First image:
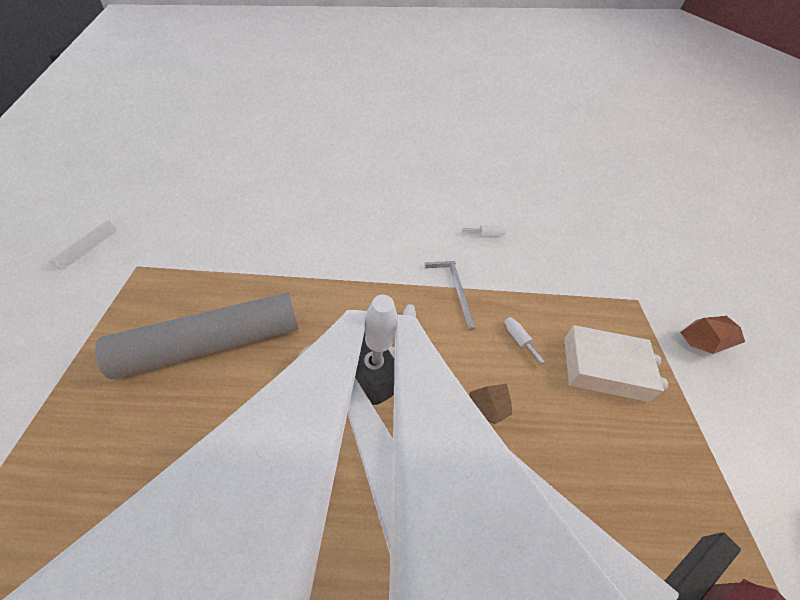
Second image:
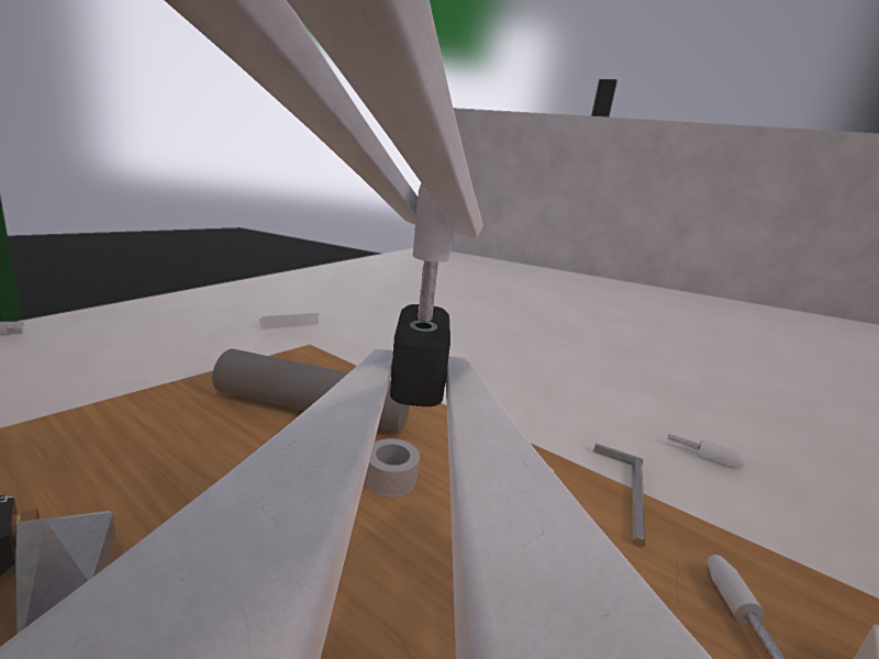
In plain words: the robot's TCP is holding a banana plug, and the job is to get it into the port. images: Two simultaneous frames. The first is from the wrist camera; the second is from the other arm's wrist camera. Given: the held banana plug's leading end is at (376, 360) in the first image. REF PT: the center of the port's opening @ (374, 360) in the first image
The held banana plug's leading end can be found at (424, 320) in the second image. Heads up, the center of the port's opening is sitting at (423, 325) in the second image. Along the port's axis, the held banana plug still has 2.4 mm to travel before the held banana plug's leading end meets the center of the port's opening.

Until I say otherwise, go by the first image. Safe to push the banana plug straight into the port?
No. Shift the banana plug 0.0010 m left and 0.0011 m to the far side. Then guide it straight in.

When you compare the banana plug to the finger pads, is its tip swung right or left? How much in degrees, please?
0 degrees
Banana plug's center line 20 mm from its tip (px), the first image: (379, 336)
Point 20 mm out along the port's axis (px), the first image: (376, 336)
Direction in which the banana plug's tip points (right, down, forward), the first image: [-0.09, 0.57, 0.82]
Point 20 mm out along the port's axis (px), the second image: (430, 257)
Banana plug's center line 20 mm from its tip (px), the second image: (432, 249)
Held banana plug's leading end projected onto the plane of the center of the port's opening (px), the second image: (423, 327)
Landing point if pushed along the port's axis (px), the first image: (376, 363)
